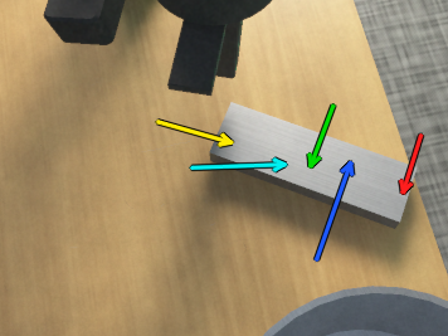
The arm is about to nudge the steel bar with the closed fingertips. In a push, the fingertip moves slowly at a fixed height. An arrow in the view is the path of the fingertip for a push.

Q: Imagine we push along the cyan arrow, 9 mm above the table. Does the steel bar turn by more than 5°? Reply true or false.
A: true
